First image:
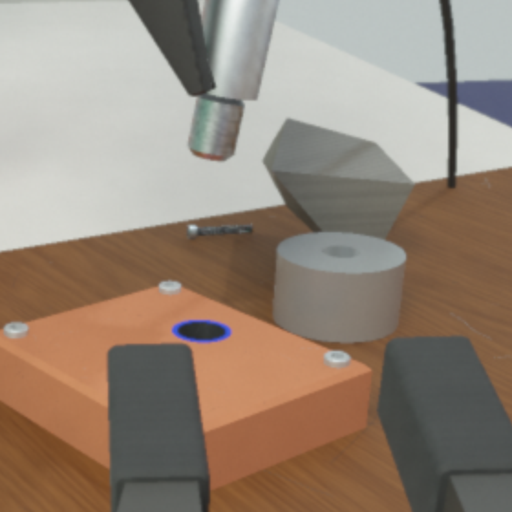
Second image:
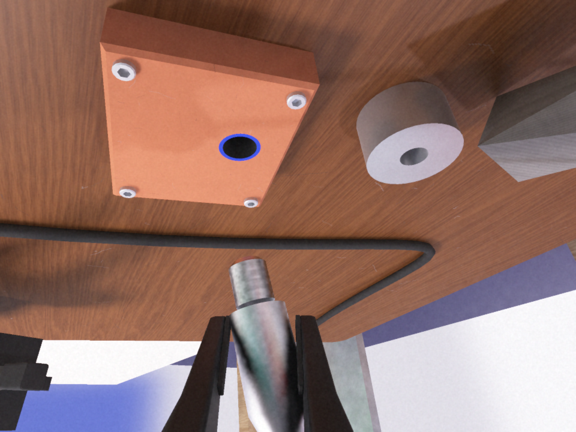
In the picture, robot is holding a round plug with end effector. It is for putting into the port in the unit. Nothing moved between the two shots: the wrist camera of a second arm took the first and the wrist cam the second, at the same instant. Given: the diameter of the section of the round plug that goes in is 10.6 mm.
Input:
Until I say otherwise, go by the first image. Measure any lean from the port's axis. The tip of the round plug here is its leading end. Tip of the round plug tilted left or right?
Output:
Left
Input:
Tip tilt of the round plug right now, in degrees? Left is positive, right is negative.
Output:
+9°
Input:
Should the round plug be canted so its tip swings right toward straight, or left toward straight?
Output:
Right
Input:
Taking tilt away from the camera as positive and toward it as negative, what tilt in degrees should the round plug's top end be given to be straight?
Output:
-5°
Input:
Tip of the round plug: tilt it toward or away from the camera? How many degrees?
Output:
Away, 5°
